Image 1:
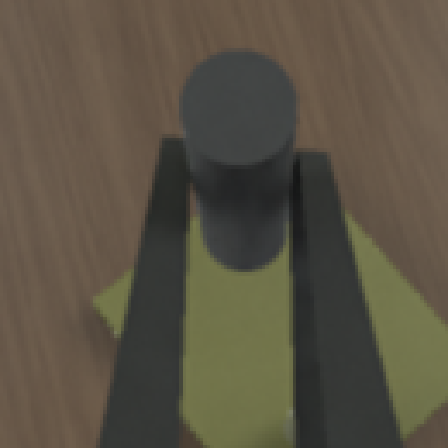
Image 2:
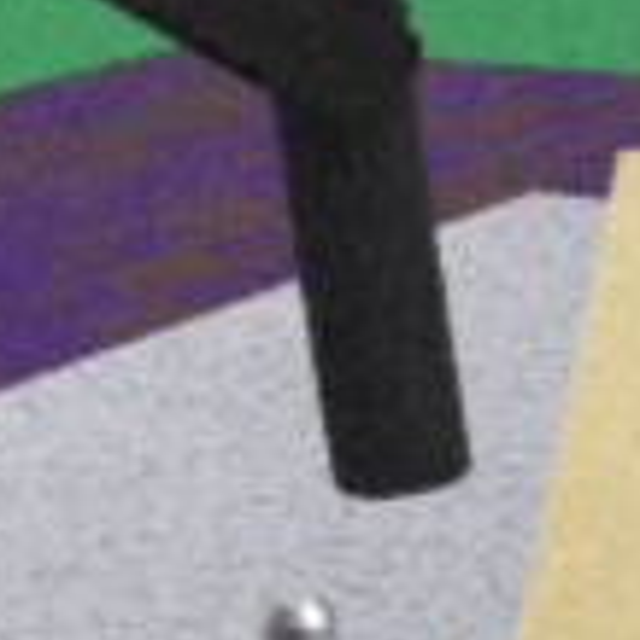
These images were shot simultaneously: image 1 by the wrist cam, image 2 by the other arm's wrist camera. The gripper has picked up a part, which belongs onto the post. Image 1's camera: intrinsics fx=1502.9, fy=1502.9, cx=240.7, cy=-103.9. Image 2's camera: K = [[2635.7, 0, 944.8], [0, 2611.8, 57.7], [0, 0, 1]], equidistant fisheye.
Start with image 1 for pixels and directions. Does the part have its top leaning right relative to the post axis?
no
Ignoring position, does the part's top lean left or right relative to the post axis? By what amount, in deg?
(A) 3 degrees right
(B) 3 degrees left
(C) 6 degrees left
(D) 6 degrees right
B
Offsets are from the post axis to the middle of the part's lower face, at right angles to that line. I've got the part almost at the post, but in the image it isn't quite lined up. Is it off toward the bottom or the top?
top
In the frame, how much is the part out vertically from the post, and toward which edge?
20.2 mm, toward the top edge
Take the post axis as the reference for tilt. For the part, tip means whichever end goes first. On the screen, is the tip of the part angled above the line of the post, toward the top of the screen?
Yes
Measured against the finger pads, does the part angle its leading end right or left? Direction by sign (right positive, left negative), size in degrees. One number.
5
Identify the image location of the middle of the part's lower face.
(244, 228)
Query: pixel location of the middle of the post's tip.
(335, 376)
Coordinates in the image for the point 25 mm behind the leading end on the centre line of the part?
(242, 191)
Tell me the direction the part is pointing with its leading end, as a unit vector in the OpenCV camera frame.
[0.01, 0.39, 0.92]
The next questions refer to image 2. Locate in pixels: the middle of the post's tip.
(294, 598)
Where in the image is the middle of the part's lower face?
(403, 476)
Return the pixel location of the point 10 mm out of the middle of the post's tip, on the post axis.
(280, 481)
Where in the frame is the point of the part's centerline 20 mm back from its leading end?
(368, 258)
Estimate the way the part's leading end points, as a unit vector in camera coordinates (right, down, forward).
[0.10, 0.98, 0.18]
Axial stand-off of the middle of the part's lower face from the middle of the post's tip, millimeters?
2.0 mm
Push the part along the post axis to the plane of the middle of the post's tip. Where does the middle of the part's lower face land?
(405, 496)
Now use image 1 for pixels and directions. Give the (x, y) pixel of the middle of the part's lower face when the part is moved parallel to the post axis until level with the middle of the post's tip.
(244, 231)
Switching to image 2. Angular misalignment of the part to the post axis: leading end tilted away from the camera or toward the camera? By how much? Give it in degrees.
1 degree toward
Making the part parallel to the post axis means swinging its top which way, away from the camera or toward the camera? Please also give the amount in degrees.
1 degree toward
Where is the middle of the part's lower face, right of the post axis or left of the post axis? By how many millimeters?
10.2 mm right
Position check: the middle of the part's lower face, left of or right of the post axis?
right
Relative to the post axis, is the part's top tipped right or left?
left
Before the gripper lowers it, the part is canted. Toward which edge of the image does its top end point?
Left
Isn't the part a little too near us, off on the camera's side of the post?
No
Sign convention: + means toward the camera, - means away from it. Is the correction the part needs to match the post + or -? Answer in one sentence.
The correction is +.
